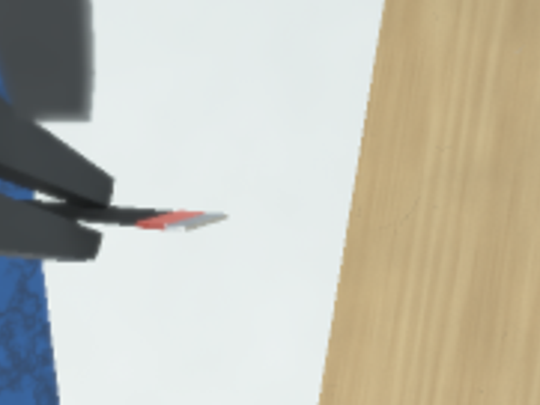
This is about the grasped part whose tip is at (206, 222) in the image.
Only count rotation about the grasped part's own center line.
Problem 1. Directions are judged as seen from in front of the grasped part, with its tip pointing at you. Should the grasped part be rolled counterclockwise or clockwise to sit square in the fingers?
clockwise
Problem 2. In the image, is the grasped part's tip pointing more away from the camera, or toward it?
toward
